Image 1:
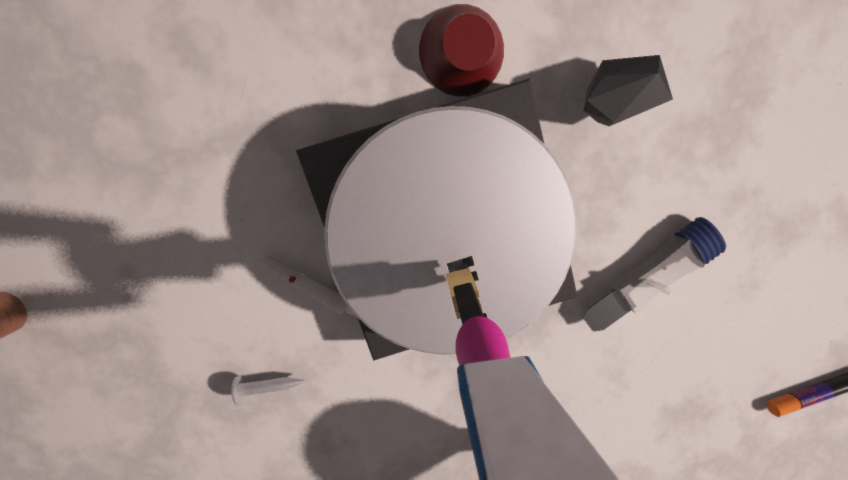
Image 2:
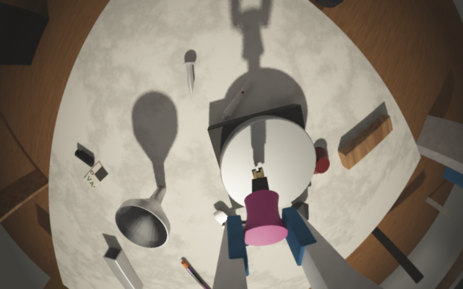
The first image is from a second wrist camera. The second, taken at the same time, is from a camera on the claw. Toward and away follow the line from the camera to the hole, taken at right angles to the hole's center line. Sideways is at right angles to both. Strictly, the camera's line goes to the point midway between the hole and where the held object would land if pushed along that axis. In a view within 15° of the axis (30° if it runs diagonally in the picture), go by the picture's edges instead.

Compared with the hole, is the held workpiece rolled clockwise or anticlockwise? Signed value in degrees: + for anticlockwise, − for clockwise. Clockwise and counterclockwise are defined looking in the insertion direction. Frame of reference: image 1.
-2

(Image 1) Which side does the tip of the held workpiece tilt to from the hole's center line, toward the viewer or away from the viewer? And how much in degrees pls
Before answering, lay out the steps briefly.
If it were straight, the held workpiece would be seen about 21° from end-on
It's seen about 30° from end-on
Its rear end leans 30 - 21 = 9° away from the viewer, so its tip points toward the viewer
=> Toward, 9°

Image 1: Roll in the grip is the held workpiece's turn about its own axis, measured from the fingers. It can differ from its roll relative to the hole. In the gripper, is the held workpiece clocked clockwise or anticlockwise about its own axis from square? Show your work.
Across its tip, its midline runs from (448, 283) to (470, 277)
Square in the fingers, that would run from (448, 282) to (471, 279)
So it's rolled about 7° anticlockwise
=> Anticlockwise

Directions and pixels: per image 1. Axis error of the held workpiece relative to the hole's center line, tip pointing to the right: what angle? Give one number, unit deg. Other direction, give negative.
5
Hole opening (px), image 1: (462, 271)
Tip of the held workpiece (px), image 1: (459, 280)
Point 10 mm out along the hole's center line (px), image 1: (467, 280)
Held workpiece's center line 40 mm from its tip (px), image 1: (481, 350)
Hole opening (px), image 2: (258, 173)
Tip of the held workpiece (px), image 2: (259, 174)
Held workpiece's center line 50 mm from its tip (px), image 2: (262, 207)
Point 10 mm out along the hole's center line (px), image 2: (260, 177)
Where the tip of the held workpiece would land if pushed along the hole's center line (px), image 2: (257, 170)
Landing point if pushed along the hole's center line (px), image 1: (456, 274)

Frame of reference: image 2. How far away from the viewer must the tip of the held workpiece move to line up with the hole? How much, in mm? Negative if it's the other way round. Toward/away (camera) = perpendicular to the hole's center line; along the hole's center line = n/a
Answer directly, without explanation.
2.5
